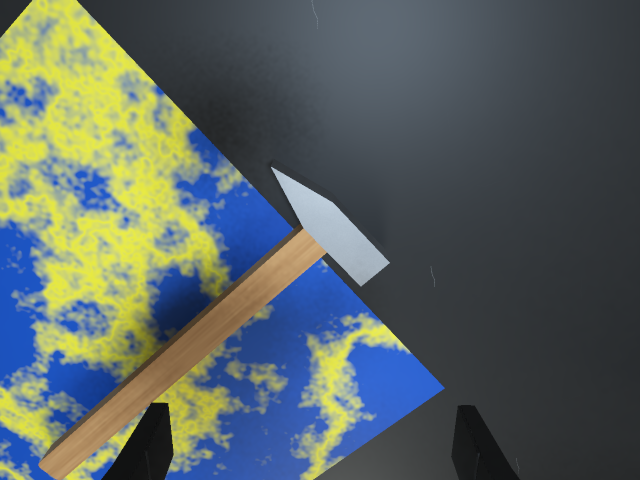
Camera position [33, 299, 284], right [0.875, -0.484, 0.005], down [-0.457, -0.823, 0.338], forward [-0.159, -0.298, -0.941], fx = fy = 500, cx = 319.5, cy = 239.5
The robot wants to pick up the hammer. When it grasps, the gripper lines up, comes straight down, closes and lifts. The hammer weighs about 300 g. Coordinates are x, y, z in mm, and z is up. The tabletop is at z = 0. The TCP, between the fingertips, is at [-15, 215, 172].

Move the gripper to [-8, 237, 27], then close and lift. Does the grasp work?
No.

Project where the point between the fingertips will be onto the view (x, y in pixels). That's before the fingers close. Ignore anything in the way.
[306, 207]

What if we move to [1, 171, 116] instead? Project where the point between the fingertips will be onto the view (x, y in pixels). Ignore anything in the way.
[402, 395]

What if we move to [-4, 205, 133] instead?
[356, 360]

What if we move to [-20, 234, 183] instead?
[258, 414]

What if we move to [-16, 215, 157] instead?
[311, 396]

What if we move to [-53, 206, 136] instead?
[234, 421]

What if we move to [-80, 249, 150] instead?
[82, 390]

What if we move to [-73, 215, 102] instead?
[194, 370]
